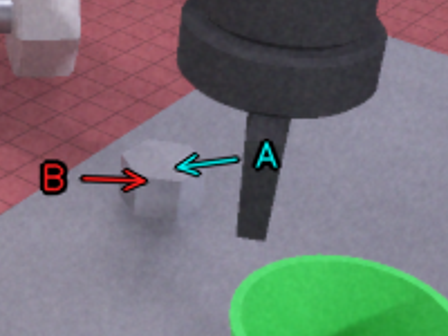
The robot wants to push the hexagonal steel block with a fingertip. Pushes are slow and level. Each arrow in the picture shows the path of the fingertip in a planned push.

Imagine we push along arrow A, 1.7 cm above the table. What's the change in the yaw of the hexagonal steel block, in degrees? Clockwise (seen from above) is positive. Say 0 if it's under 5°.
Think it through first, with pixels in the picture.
The push goes from [236, 159] to [178, 167].
In the picture, it goes mostly left.
The center of mass is at [161, 179]. Projected to the push's height, it's at [162, 169].
The push's line passes through the center of mass.
Pushing left, through the center of mass, slides it with almost no turn.
Answer: 0
